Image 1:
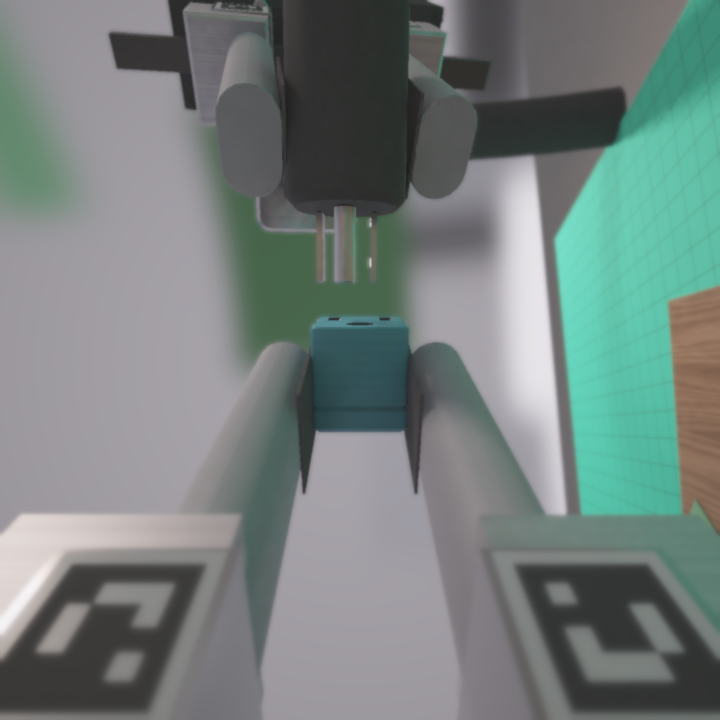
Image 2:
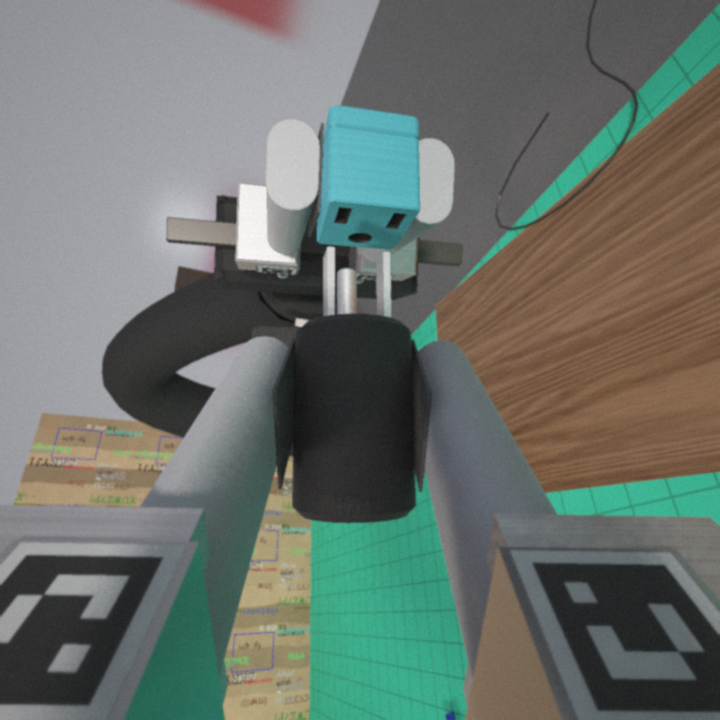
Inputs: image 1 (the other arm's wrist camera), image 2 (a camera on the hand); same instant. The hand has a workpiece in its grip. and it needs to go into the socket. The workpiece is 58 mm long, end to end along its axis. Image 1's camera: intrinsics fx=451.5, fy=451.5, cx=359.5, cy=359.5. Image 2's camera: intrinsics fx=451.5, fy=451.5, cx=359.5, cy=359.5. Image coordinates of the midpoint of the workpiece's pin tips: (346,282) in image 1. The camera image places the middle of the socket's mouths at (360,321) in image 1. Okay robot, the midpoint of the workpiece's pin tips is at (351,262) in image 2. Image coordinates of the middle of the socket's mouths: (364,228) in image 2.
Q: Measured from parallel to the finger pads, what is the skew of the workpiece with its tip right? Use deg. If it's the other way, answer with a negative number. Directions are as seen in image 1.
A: -1.6
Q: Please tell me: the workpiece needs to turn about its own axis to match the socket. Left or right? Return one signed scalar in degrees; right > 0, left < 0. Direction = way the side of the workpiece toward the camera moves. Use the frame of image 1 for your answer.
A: 1.0
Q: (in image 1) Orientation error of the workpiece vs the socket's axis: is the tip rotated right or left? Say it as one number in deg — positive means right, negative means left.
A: -0.5
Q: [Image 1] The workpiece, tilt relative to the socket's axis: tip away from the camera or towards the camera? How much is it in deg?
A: towards, 0.8°
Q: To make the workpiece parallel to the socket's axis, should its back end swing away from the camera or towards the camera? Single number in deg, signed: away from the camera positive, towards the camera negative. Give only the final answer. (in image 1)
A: -0.8
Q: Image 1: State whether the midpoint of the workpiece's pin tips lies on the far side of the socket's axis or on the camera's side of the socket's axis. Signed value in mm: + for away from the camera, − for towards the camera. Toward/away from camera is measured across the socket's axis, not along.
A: -0.1
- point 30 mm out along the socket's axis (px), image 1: (360,188)
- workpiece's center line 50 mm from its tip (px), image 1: (346,46)
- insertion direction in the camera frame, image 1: [0.00, 0.98, 0.19]
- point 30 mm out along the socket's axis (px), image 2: (364,348)
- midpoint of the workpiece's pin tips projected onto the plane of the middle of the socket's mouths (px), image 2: (351,227)
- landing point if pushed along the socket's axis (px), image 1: (346,321)
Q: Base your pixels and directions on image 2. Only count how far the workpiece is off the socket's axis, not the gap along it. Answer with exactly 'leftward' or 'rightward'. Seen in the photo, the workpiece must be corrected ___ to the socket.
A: rightward
